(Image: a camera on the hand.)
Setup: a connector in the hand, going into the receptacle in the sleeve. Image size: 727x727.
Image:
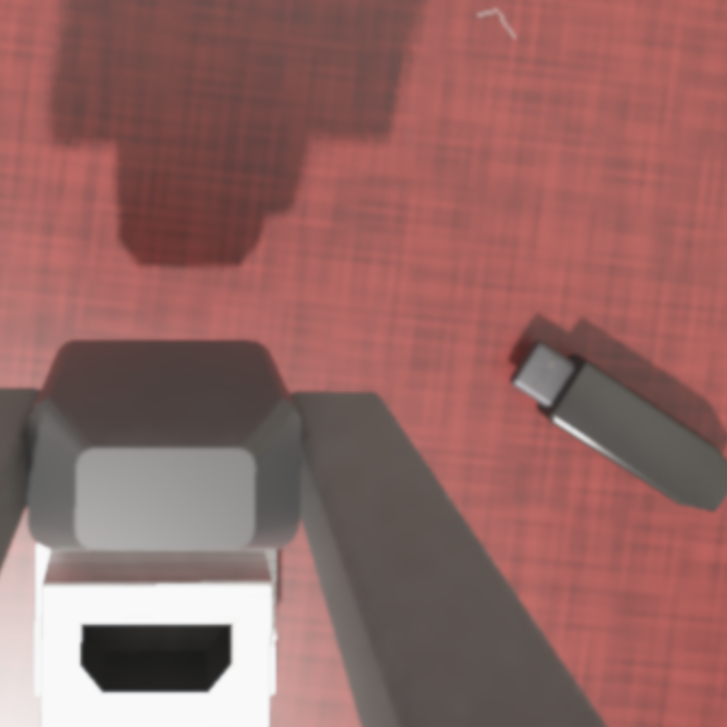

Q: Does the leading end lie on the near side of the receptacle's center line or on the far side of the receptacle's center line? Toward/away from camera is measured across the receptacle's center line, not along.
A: near side
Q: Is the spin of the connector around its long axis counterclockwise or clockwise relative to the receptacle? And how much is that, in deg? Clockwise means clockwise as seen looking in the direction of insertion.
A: 0°
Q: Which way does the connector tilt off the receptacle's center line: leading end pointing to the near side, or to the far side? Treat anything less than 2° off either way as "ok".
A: ok
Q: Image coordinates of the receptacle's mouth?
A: (156, 658)
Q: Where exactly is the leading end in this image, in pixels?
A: (163, 376)
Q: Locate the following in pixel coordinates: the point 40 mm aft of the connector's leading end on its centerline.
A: (165, 496)
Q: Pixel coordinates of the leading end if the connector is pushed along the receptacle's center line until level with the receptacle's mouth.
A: (162, 368)
